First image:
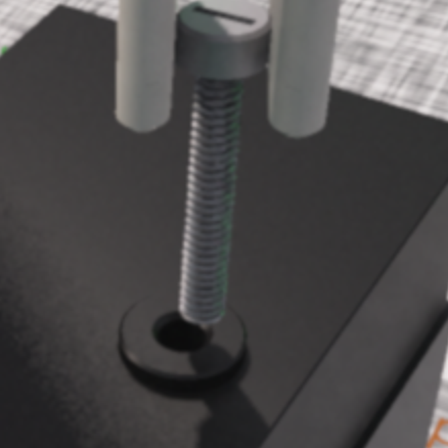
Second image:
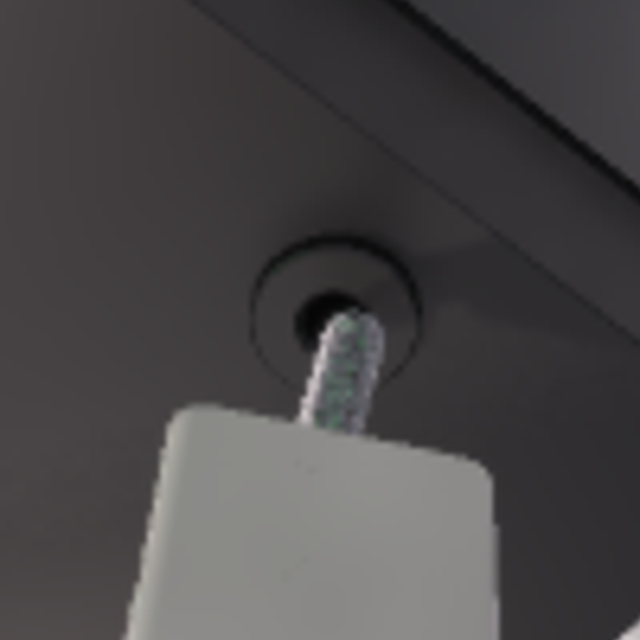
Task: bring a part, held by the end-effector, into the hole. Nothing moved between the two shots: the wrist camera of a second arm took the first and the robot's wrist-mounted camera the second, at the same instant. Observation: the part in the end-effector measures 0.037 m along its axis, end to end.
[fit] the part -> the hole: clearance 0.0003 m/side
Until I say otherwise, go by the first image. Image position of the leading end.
[201, 312]

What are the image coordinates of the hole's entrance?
[182, 331]

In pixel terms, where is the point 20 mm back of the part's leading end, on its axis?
[213, 161]

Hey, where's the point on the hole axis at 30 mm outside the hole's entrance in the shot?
[195, 121]

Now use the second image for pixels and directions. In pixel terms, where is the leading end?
[355, 335]

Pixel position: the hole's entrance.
[334, 325]

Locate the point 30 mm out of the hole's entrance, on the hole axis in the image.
[320, 523]

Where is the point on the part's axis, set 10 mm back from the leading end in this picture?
[339, 394]

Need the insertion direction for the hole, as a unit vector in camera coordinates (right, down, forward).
[0.06, -0.58, 0.81]

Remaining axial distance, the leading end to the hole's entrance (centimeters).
0.46 cm

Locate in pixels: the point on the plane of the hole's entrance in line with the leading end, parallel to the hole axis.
[356, 309]

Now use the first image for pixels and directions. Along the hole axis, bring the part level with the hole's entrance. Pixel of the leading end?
[199, 341]

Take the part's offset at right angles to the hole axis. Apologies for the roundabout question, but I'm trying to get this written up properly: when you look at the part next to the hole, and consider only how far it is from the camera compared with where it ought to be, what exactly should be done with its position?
Move it farther from the camera

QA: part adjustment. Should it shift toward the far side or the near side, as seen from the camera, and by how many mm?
Far side, 1.4 mm

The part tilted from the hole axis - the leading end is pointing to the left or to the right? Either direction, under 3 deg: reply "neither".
neither

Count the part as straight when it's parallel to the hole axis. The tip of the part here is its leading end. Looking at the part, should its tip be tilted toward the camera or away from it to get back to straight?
away

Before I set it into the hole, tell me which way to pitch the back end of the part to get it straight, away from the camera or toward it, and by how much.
Toward the camera by 6°

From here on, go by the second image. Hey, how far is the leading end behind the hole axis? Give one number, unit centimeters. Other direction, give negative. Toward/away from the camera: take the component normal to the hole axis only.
-0.17

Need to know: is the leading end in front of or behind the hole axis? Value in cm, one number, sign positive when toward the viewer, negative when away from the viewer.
0.17

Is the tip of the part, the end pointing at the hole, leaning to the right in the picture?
Yes

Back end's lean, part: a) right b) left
b
